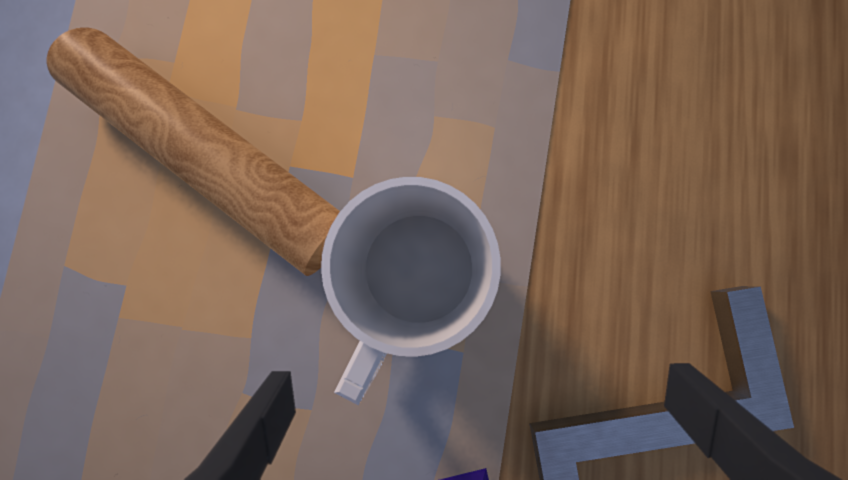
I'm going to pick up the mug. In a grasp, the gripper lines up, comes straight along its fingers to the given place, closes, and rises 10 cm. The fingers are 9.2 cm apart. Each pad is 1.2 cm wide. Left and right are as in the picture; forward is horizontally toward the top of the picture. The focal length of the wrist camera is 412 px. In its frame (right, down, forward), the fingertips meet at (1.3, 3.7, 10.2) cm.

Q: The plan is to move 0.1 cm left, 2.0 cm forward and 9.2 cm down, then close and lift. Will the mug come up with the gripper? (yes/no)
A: no

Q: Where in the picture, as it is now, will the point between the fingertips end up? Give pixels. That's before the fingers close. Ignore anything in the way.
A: (454, 293)

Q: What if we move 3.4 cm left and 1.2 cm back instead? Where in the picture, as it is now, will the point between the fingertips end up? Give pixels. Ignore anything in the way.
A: (340, 437)

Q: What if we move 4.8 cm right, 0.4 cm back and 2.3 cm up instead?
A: (748, 445)
